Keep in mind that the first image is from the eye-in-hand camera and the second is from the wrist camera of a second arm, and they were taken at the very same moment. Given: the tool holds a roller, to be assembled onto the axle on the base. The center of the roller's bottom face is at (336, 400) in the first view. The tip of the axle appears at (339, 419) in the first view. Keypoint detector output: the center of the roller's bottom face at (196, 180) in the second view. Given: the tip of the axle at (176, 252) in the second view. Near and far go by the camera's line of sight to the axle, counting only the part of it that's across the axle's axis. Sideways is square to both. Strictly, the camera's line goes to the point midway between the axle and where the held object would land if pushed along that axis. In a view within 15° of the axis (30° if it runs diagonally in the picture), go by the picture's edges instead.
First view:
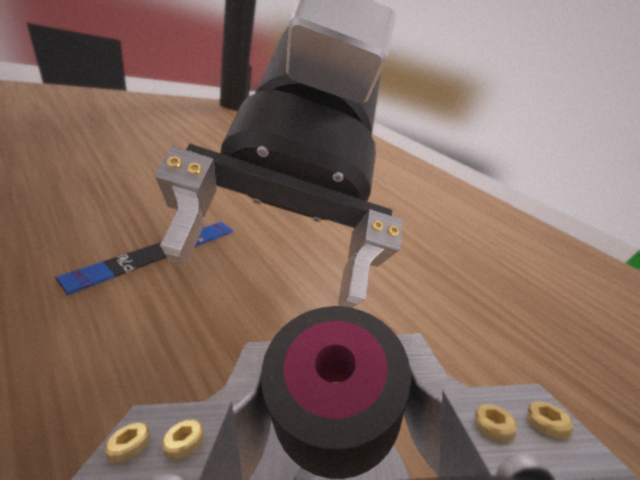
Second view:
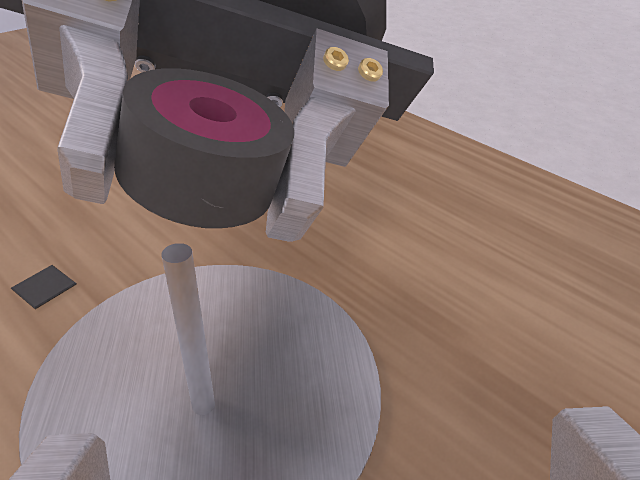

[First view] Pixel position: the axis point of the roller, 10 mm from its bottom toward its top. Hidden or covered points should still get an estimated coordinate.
(335, 378)
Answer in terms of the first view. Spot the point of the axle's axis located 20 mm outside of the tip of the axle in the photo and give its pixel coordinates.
(361, 383)
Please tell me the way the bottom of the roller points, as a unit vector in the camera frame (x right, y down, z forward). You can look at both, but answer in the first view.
[0.04, 0.82, 0.58]
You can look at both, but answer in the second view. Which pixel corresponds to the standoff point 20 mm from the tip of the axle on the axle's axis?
(163, 175)
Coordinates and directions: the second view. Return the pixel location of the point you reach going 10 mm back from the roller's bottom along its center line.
(206, 138)
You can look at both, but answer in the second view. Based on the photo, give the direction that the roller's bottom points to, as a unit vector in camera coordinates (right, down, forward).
[-0.33, 0.74, 0.58]
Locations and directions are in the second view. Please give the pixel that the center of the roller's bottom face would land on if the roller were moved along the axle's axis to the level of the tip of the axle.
(204, 243)
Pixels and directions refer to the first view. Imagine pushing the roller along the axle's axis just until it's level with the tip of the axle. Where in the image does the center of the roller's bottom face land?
(320, 429)
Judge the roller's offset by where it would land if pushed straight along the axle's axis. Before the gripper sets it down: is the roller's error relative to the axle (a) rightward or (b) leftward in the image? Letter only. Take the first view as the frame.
b
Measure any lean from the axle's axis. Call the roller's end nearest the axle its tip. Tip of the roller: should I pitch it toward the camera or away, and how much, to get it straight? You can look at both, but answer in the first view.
Toward, 10°
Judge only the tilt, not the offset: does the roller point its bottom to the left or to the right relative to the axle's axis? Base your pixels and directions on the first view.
right
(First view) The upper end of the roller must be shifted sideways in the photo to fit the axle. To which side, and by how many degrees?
Right, 14°
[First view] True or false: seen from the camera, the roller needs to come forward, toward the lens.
False
